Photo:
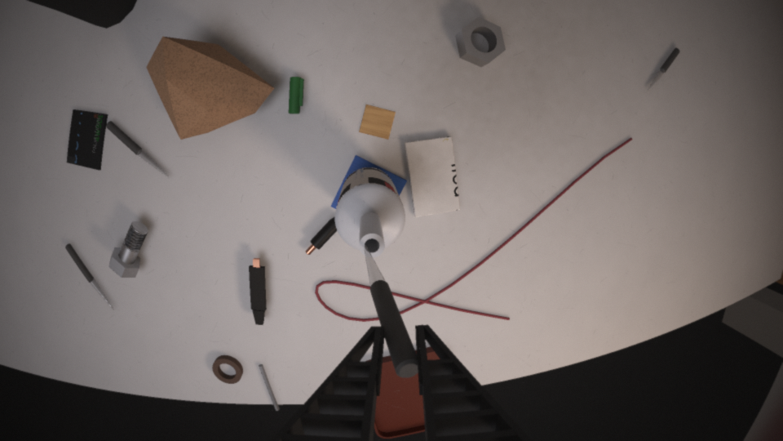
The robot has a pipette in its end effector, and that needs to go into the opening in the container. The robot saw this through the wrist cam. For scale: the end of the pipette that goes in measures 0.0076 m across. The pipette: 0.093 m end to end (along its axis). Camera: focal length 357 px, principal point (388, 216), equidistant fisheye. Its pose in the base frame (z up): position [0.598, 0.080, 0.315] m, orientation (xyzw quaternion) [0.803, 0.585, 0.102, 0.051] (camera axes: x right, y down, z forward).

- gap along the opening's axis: 0.3 mm

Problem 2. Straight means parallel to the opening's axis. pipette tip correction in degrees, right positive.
7.9

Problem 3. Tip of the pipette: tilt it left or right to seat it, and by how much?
Right by 7.9°
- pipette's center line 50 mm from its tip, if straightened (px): (365, 289)
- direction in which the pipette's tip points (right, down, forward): [-0.21, -0.35, 0.91]

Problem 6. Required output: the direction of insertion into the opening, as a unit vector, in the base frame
[-0.06, 0.06, -1.00]
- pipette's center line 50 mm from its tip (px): (382, 297)

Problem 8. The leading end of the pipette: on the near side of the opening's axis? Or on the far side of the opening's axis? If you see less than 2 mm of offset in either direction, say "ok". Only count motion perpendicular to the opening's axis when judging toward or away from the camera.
ok

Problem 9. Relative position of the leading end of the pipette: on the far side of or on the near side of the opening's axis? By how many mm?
near side, 0.1 mm

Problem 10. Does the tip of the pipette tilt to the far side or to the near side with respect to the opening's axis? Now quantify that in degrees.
near side, 5.3°

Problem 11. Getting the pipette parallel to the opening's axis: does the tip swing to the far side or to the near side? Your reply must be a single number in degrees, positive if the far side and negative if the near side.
+5.3

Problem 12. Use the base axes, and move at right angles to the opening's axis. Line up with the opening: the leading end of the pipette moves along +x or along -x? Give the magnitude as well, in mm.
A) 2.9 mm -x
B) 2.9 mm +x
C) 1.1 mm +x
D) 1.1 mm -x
C
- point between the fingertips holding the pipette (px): (399, 331)

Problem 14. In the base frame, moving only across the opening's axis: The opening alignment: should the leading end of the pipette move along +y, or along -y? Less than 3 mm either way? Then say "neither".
+y

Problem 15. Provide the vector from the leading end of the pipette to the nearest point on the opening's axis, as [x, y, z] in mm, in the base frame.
[1.1, 3.6, 0.1]
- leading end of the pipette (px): (364, 246)
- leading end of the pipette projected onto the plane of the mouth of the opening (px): (364, 245)

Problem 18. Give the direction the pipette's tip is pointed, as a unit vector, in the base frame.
[-0.18, -0.05, -0.98]

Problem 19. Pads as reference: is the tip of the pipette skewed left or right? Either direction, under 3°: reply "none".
left
